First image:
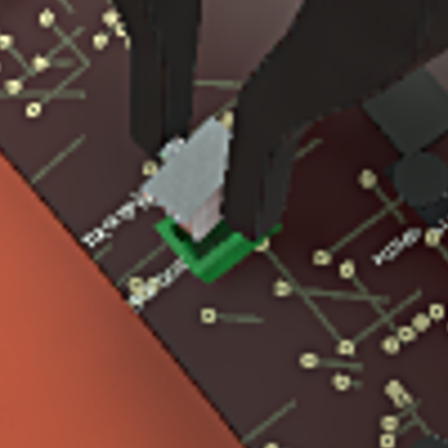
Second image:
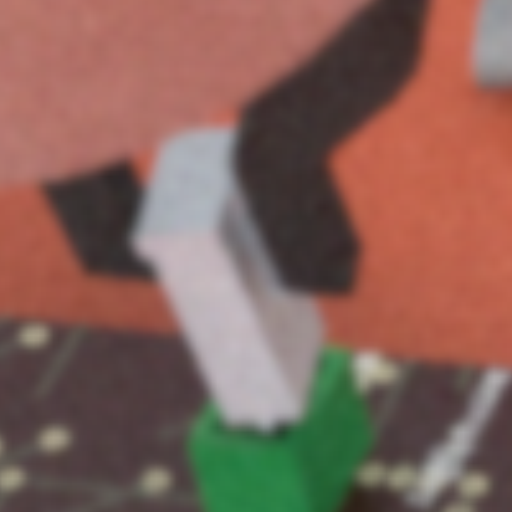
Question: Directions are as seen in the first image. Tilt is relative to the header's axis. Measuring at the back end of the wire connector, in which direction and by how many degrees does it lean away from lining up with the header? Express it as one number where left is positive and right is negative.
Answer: -8°

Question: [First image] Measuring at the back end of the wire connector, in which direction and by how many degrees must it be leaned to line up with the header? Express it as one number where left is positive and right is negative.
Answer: +8°

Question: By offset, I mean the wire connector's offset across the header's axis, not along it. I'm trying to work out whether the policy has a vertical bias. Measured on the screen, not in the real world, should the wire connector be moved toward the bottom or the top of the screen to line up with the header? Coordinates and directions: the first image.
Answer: Bottom

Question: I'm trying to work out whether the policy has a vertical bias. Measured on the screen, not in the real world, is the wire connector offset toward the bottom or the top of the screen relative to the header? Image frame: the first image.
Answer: Top

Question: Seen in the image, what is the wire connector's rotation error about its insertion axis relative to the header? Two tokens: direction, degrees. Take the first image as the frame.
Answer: anticlockwise 8

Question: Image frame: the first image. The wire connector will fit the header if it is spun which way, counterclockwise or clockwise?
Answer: clockwise
